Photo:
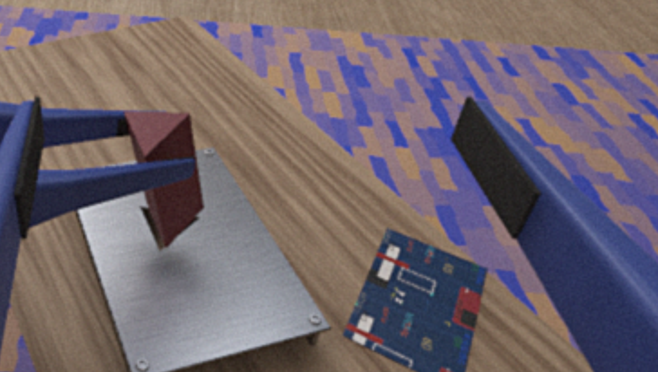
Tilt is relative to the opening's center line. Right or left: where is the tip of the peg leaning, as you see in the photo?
right

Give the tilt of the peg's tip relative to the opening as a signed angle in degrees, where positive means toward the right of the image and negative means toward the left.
+11°

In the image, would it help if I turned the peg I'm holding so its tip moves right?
No

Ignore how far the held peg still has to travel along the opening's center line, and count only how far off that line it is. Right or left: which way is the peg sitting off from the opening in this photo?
right

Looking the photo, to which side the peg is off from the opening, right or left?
Right

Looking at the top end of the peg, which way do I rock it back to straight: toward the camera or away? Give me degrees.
Away from the camera, 9°

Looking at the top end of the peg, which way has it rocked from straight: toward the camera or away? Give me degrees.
Toward the camera, 9°

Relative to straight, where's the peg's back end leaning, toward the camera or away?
It's leaning toward the camera.

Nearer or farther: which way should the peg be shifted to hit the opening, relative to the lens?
Farther

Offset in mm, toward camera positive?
15 mm

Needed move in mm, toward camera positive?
-15 mm
